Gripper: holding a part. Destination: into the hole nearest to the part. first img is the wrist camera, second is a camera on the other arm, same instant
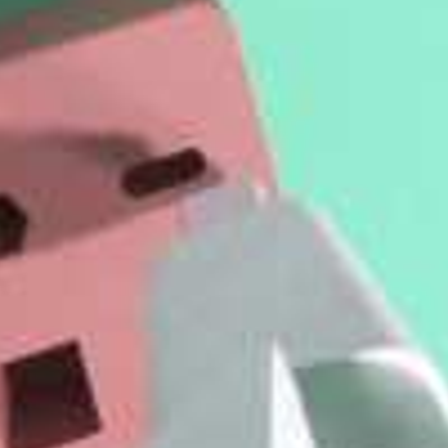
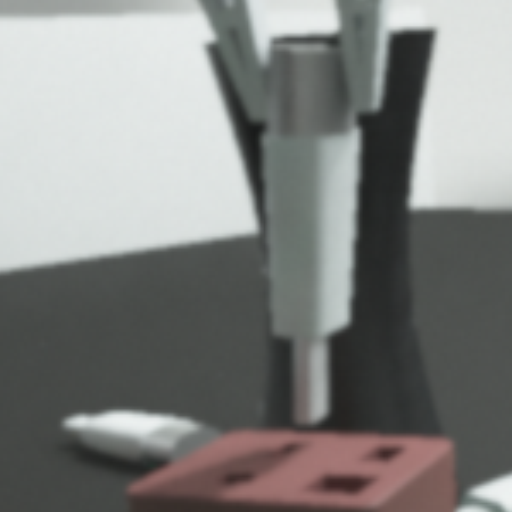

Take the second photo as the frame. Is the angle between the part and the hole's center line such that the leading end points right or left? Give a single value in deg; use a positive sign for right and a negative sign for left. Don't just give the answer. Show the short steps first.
Leading end at (310, 418)
50 mm back along its center line: (311, 180)
If it were straight, that would be at (291, 179)
The difference has a component of 19.6 px right
At about 4.97 px/mm, that's 19.6 / 4.97 = 3.9 mm
Its back end leans asin(3.9 / 50) = 4° that way, so its leading end points left
Answer: -4
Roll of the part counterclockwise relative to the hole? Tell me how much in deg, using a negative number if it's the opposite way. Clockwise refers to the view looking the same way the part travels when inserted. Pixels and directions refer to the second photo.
2
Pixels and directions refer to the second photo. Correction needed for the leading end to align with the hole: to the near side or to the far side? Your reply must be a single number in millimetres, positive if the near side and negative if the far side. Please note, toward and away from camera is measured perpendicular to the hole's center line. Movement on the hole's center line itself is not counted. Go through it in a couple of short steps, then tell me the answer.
The second photo: leading end at (310, 418), hole at (285, 449)
The first photo: leading end at (218, 199), hole at (164, 173)
Let g be the gap along the axis, d the offset away from the second photo's camera, and s the offset to the right in the second photo
s ≈ 5.8 mm
In the second photo it looks 6.1 mm out along the axis: 0.97 g + 0.25 d = 6.1
In the first photo it looks 5.7 mm across the axis (right is positive): 0.88 d + 0.47 s = 5.7
Solving: g = 5.4 mm, d = 3.4 mm
Answer: 3.4
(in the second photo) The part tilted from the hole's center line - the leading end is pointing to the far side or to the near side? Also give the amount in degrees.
2° to the far side
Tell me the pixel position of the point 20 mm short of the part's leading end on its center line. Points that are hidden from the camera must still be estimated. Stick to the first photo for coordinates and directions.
(240, 266)
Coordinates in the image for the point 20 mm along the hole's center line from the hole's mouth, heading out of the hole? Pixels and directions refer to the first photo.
(175, 220)
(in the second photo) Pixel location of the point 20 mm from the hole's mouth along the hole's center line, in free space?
(277, 356)
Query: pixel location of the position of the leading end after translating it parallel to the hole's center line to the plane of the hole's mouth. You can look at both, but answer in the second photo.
(312, 443)
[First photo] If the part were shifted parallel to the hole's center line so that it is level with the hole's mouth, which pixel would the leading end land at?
(214, 187)
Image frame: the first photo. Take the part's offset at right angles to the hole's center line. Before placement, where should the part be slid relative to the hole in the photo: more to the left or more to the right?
It should be slid more to the left.
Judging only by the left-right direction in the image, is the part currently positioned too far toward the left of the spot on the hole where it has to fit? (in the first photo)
No
